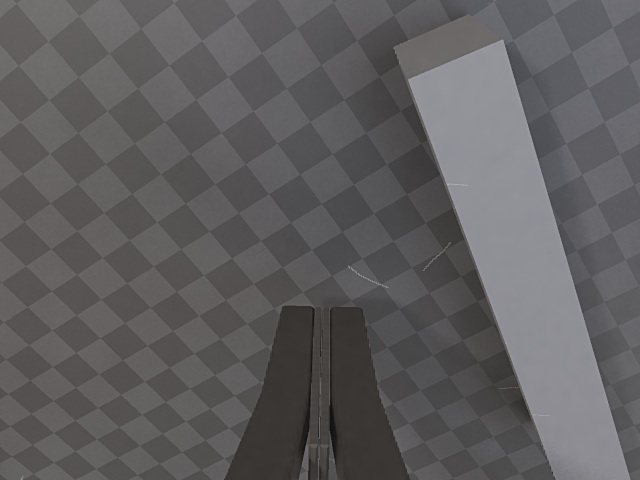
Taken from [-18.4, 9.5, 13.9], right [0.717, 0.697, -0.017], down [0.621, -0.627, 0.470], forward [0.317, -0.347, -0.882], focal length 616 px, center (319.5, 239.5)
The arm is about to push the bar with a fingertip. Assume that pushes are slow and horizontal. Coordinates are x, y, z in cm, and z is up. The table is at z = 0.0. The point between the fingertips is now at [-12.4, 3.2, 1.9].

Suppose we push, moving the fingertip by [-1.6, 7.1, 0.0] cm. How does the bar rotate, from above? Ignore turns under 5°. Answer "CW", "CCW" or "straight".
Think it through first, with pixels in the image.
The push goes from [321, 323] to [525, 58].
In the image, it goes mostly up.
The center of mass is at [522, 285]. Projected to the push's height, it's at [527, 294].
The push's line passes left of the center of mass.
Pushing up, left of the center of mass, turns it clockwise.
Answer: CW
